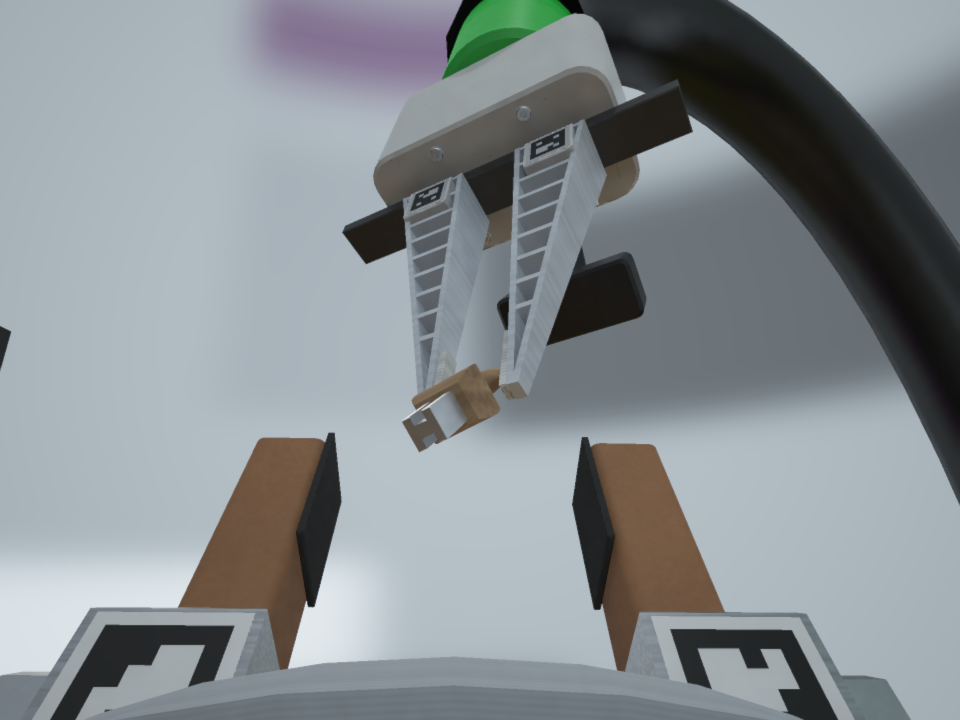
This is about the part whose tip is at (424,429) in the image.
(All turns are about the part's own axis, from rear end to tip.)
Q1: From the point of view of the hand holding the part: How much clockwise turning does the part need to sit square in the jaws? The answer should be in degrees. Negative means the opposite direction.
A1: -11
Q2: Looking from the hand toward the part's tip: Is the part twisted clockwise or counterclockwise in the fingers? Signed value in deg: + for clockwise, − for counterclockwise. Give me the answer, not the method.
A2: 11
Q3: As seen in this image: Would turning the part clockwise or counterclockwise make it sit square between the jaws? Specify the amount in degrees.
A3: 11 deg clockwise
